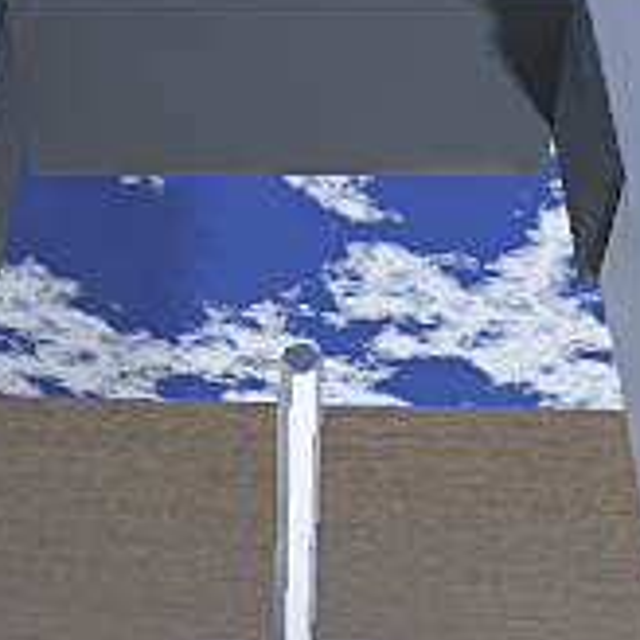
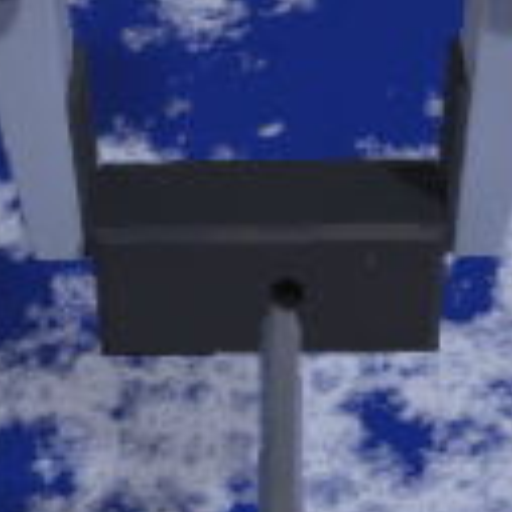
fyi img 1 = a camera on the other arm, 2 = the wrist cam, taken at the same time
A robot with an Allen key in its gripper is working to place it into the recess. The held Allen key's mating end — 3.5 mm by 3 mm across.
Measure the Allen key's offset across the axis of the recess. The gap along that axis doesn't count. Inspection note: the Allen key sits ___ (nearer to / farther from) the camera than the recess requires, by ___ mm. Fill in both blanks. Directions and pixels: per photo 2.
Nearer to, 6.9 mm
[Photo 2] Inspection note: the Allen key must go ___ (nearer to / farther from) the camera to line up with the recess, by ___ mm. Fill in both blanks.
Farther from, 6.9 mm
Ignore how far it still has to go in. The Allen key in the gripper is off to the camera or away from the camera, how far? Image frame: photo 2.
To the camera, 6.9 mm.
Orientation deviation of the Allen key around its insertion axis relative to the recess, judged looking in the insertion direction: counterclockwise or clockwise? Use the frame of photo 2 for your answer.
counterclockwise
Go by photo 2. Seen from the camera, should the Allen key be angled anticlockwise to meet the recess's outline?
No
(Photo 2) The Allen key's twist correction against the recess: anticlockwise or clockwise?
The twist correction is clockwise.
